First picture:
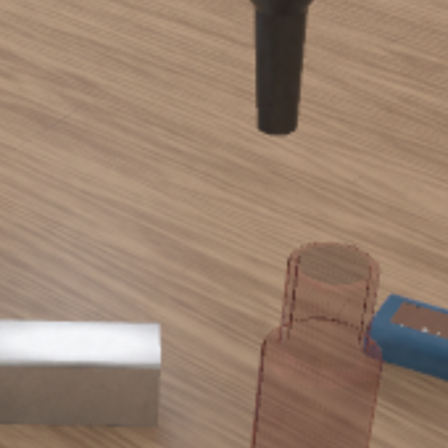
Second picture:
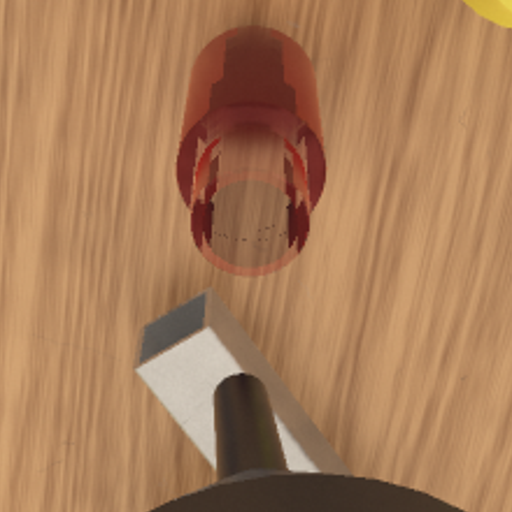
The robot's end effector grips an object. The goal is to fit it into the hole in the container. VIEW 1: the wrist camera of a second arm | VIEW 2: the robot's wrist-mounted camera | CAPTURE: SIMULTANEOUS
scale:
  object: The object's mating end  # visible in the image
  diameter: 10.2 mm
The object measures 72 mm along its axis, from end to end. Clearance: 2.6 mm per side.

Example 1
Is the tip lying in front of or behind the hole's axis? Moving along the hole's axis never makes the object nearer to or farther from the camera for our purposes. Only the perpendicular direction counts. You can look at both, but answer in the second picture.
Behind
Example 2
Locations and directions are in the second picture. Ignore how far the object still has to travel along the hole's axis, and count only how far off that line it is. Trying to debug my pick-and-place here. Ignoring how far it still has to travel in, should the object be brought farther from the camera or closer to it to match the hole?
Closer
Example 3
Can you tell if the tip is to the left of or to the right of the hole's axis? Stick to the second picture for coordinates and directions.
Left
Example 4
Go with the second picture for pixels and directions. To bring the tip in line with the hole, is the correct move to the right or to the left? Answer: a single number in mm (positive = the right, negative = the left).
0.8
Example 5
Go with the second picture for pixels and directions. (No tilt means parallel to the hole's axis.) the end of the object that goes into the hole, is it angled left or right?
left
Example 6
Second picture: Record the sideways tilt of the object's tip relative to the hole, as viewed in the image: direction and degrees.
Left, 5.6°
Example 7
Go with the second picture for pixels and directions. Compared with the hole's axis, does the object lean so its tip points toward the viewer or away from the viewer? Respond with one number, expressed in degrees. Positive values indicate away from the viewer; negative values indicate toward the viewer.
-0.8
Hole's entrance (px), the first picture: (333, 264)
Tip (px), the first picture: (277, 125)
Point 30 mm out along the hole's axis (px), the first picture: (351, 131)
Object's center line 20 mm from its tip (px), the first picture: (280, 32)
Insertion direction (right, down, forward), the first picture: [-0.04, 0.80, 0.60]
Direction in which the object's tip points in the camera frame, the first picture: [0.02, 0.75, 0.66]
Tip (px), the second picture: (240, 396)
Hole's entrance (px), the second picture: (250, 224)
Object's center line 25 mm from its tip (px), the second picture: (256, 496)
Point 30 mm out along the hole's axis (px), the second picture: (248, 310)
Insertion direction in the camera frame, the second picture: [0.00, -0.47, 0.88]
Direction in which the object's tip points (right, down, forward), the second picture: [-0.10, -0.48, 0.87]
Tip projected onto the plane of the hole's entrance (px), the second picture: (242, 316)
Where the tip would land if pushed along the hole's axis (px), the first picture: (265, 238)
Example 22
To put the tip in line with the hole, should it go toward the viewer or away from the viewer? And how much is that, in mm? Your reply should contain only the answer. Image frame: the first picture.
Toward, 7.9 mm
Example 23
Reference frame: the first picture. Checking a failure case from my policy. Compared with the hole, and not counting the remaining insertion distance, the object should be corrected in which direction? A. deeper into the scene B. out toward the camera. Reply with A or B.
B
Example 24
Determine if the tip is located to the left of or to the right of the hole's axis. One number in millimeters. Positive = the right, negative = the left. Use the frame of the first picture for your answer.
-14.7
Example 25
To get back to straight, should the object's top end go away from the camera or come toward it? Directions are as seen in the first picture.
Away
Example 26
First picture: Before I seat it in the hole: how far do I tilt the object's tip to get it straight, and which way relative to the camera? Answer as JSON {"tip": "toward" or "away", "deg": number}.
{"tip": "toward", "deg": 4.7}
